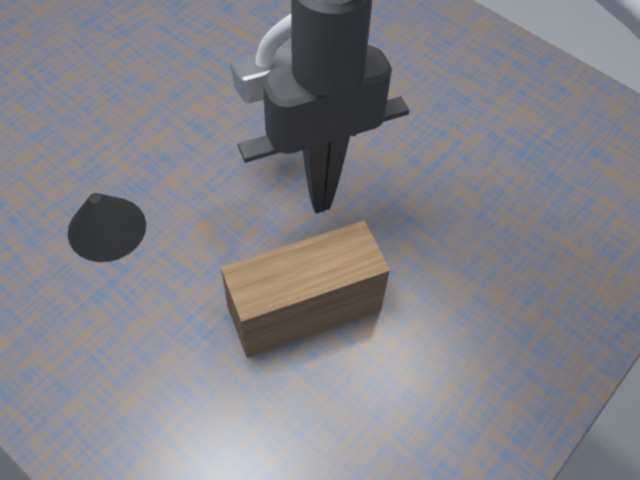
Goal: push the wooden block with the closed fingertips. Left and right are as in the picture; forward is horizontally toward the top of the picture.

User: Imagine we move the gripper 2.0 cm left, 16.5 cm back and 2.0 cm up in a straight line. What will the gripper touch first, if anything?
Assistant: The wooden block
